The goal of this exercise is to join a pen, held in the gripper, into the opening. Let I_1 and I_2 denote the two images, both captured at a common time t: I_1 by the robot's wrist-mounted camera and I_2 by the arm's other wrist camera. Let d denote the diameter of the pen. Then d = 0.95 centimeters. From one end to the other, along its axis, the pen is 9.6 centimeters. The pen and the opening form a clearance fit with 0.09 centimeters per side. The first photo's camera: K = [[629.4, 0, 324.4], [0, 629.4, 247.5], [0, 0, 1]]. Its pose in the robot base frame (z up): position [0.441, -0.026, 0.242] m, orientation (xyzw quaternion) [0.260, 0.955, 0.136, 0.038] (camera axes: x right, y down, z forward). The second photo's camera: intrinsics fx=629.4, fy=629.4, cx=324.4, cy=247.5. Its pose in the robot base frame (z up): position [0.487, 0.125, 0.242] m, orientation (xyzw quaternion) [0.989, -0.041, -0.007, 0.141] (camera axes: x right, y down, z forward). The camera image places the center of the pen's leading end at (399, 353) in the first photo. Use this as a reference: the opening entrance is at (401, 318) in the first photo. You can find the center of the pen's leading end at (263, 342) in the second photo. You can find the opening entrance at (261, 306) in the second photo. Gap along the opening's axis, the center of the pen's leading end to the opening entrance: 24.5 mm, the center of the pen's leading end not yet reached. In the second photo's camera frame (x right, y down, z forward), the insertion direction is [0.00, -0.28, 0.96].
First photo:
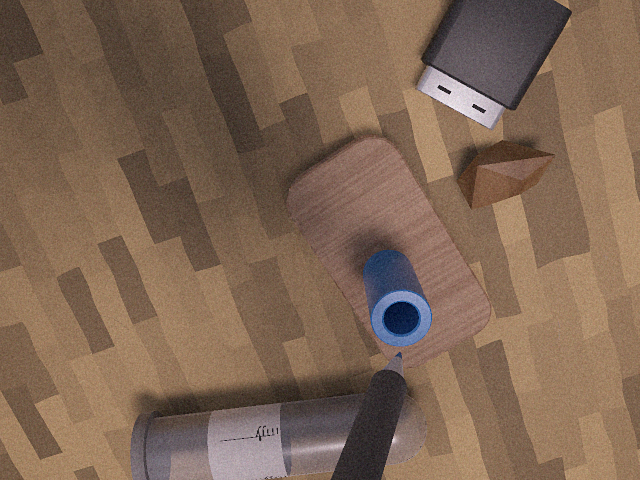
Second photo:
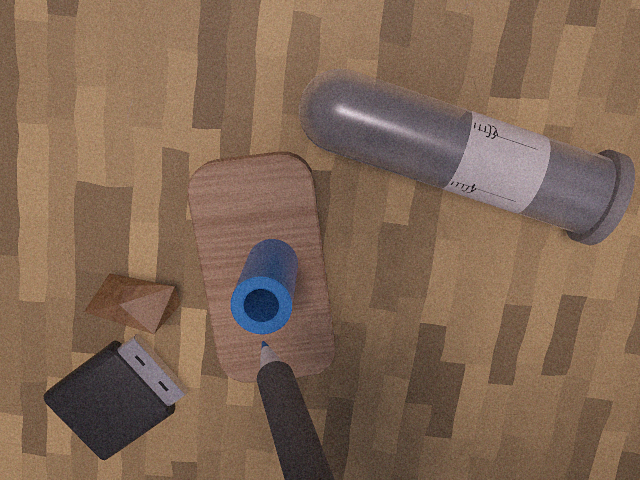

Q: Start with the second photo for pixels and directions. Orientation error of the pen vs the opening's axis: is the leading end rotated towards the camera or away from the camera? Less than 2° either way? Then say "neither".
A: neither
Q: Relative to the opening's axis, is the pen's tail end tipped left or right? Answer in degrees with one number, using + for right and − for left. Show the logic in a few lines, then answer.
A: Leading end at (263, 342)
50 mm back along its center line: (302, 458)
If it were straight, that would be at (239, 446)
The difference has a component of 64.4 px right
At about 4.83 px/mm, that's 64.4 / 4.83 = 13.3 mm
Its tail end leans asin(13.3 / 50) = 15° that way, so its leading end points left
So: 15
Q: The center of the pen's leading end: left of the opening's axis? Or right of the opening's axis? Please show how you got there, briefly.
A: Leading end at (263, 342), opening at (261, 306)
Gap along the axis ≈ 24.5 mm
Pushed straight in, it lands at (270, 309)
Its miss has a component of 10.2 px right
Scale that way ≈ 3.16 px/mm
Offset = 10.2 / 3.16 = 3.2 mm
So: Right
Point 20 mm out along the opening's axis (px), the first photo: (409, 345)
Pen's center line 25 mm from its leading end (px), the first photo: (383, 399)
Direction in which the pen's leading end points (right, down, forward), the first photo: [0.27, -0.30, 0.92]
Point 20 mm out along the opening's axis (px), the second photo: (254, 332)
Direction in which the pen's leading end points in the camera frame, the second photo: [-0.25, -0.35, 0.90]
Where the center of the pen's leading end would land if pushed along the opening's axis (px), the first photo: (391, 319)
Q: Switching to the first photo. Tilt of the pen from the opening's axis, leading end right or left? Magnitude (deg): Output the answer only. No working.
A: 15° right
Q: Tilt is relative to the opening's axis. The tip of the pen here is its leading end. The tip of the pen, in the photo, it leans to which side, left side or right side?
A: right
